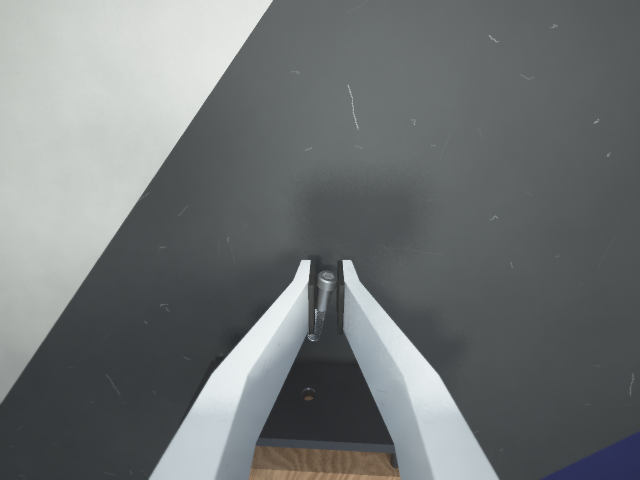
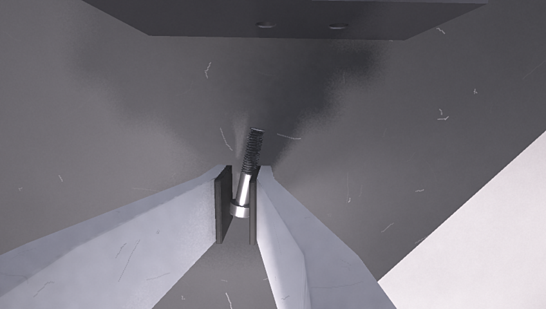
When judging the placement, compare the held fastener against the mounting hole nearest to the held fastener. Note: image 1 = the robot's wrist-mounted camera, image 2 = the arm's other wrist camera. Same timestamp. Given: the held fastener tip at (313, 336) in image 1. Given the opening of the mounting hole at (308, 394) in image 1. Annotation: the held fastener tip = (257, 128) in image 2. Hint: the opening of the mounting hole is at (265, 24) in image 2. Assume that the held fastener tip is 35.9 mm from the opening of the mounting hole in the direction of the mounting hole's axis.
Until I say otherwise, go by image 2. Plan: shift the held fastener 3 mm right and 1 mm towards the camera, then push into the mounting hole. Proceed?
No. Swing the held fastener's back end 12° right, pivoting on its leading end. Then make that move, and guide it straight in.
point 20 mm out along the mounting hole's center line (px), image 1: (307, 364)
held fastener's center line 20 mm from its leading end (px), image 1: (321, 302)
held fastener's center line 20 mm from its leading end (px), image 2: (247, 178)
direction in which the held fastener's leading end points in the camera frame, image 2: [0.21, -0.96, -0.16]
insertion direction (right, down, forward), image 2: [0.01, -0.98, -0.20]
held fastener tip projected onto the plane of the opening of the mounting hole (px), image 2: (257, 25)
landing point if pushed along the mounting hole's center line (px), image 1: (314, 392)

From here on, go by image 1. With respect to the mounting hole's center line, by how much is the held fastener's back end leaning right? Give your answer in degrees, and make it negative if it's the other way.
11

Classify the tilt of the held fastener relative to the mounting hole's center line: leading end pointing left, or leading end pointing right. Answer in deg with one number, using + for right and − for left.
-11
